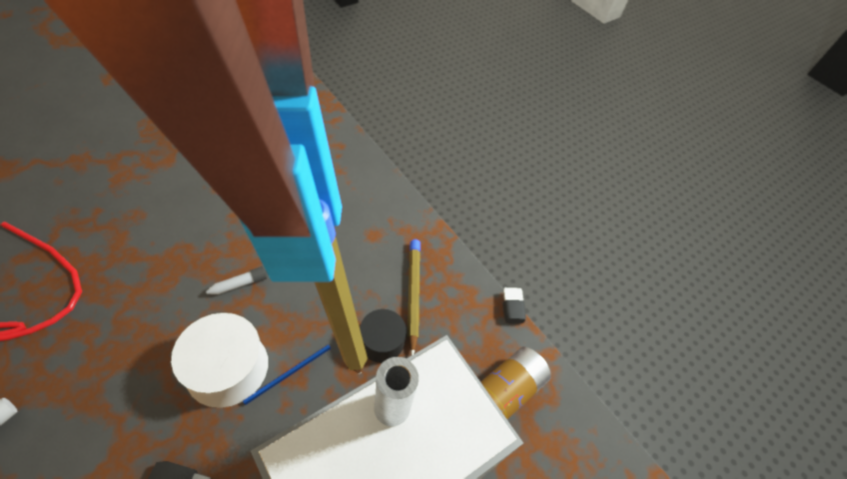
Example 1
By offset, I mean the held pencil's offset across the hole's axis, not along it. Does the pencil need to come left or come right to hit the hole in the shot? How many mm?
Right, 16.7 mm

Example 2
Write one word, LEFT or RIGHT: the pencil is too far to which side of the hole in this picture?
LEFT

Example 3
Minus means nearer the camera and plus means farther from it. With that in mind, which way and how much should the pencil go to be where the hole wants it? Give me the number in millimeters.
+2.7 mm

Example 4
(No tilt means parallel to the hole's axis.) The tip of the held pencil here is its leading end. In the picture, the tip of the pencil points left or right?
right

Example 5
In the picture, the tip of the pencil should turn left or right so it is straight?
left
